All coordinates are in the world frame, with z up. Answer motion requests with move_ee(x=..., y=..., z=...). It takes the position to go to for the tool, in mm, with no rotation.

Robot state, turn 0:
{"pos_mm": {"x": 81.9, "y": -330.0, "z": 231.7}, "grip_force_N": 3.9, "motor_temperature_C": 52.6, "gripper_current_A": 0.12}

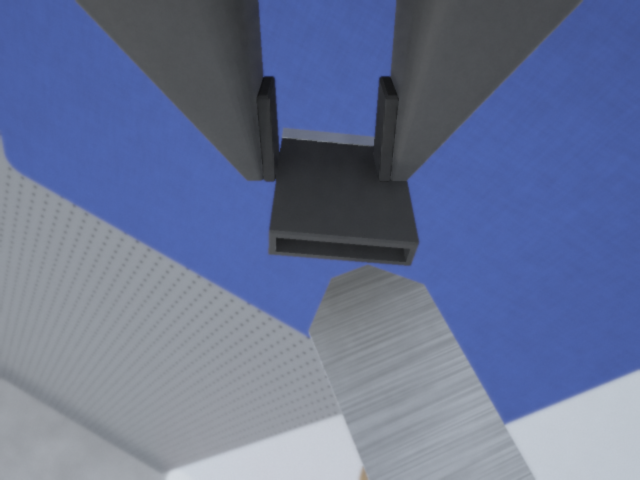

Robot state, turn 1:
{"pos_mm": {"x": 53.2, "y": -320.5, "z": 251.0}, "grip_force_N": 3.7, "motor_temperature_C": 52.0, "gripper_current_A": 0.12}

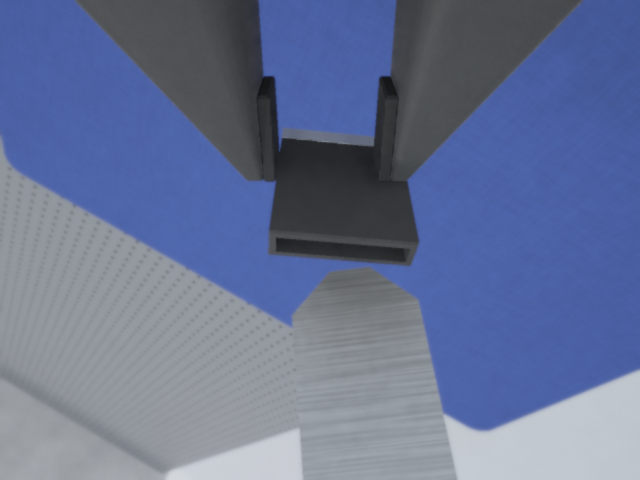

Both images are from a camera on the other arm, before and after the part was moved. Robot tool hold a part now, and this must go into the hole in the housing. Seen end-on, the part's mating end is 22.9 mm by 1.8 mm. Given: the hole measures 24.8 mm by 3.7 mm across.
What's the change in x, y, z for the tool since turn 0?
{"x": -28.7, "y": 9.5, "z": 19.3}

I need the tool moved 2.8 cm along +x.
move_ee(x=81.2, y=-320.5, z=251.0)
